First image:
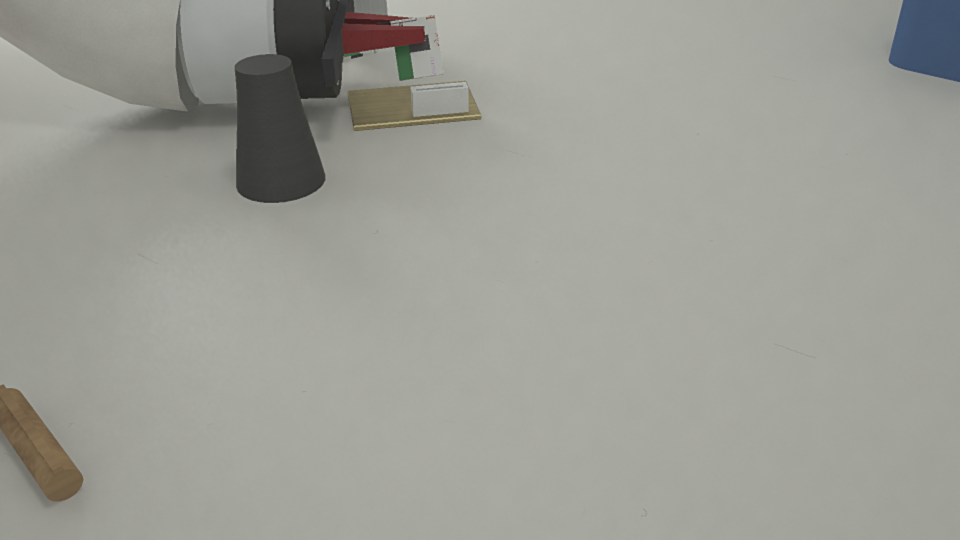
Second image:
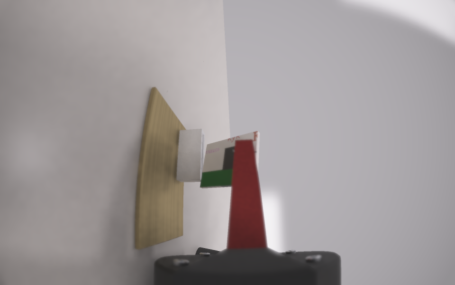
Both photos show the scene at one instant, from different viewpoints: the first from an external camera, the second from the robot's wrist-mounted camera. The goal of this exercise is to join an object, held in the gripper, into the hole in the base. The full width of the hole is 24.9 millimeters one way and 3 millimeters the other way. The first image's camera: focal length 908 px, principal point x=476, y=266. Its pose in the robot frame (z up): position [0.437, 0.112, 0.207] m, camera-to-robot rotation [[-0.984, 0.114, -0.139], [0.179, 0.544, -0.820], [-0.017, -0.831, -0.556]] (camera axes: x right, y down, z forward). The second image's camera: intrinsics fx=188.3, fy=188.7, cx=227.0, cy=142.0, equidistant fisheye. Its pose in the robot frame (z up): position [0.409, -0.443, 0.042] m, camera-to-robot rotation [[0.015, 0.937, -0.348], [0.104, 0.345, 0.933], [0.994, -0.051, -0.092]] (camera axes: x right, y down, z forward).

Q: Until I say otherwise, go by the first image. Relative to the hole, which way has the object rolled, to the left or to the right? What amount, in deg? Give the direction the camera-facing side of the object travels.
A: left, 8°
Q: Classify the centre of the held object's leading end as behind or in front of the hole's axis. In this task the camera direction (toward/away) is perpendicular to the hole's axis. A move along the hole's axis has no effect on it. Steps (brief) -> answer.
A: The first image: leading end at x=421, y=77, hole at x=439, y=87
The second image: leading end at x=204, y=165, hole at x=202, y=155
Let g be the gap along the axis, d the offset away from the first image's camera, and s the offset to the right in the first image
s ≈ -9.2 mm
In the first image it looks 5.4 mm out along the axis: 0.92 g + 0.38 d = 5.4
In the second image it looks 0.7 mm out along the axis: 0.97 g - 0.21 d + 0.09 s = 0.7
Solving: g = 3.1 mm, d = 6.8 mm
=> behind
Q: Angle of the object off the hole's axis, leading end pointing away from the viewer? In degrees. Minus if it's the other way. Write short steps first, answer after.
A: If it were straight, the object would be seen about 68° from end-on
It's seen about 101° from end-on
Its back end leans 101 - 68 = 33° away from the viewer, so its leading end points toward the viewer
=> -33
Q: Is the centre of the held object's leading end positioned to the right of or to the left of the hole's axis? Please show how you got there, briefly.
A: Leading end at x=421, y=77, hole at x=439, y=87
Gap along the axis ≈ 3.0 mm
Pushed straight in, it lands at x=421, y=82
Its miss has a component of 17.1 px to the left
Scale that way ≈ 1.86 px/mm
Offset = 17.1 / 1.86 = 9.2 mm
=> left
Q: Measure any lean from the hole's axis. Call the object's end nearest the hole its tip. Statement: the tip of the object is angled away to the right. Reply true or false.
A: true
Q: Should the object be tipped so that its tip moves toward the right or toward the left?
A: Its tip should move toward the left.
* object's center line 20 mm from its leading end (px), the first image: x=416, y=40
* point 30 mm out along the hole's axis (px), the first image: x=436, y=32
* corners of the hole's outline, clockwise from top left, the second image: x=202, y=134, x=203, y=136, x=202, y=176, x=201, y=175
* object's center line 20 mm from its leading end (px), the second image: x=235, y=160
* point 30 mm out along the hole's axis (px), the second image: x=254, y=152
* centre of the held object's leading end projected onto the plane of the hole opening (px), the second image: x=198, y=165
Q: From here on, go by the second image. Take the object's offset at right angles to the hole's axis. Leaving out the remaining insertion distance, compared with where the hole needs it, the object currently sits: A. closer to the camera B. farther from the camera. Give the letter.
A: A
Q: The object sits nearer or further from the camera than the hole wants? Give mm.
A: Nearer, 9.9 mm.
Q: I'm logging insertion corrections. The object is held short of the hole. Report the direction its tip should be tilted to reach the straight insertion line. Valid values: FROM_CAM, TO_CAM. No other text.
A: TO_CAM
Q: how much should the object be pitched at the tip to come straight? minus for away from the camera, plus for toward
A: +33°
